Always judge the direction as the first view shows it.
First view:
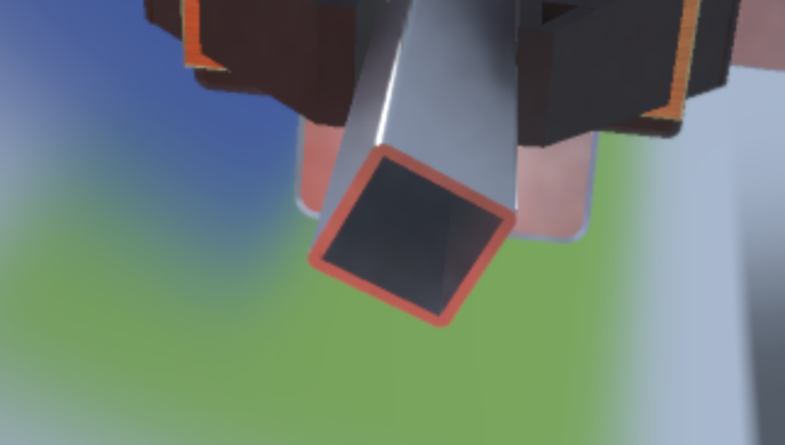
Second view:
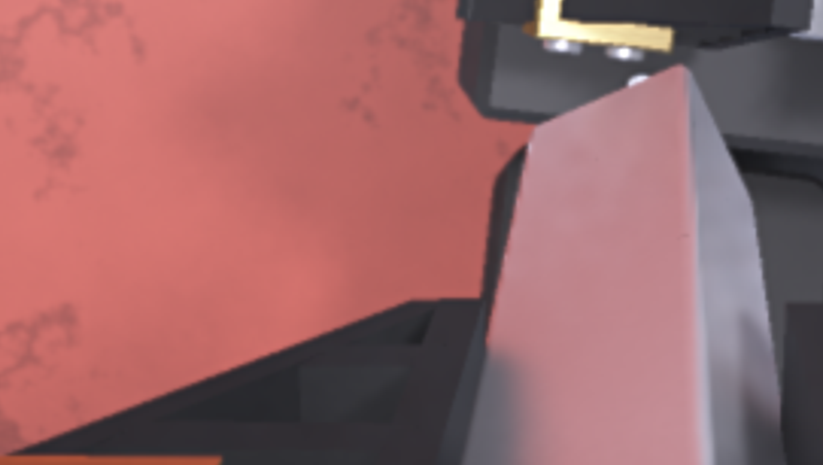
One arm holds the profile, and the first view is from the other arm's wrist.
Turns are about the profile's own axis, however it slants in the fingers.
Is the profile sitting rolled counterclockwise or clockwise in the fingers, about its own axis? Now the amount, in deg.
clockwise, 25°
